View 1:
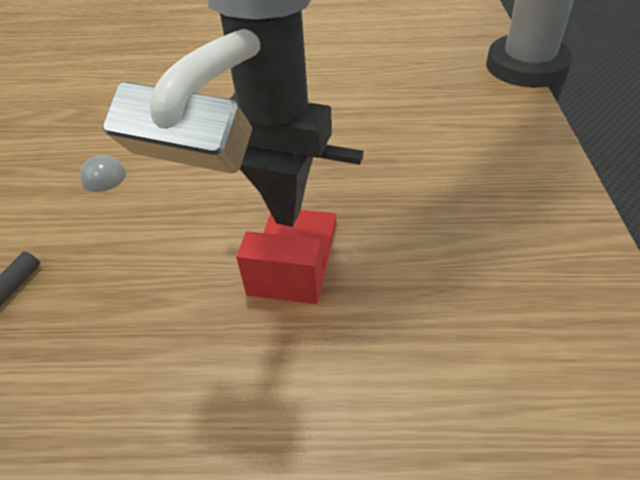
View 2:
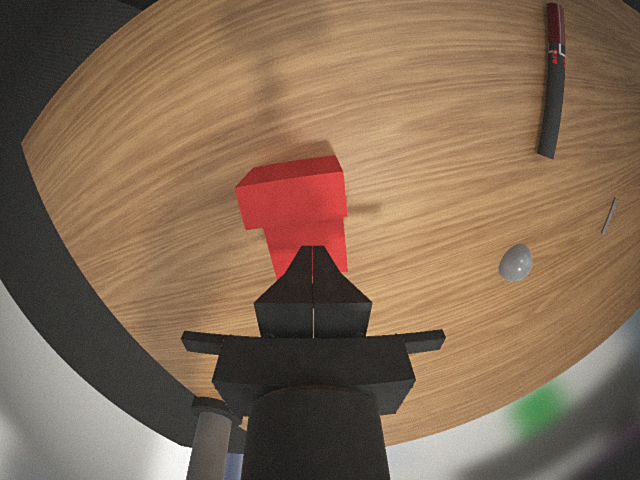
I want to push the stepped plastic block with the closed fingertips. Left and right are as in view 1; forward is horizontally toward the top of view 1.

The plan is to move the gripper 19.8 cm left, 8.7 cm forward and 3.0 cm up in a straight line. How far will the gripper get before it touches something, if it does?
All the way
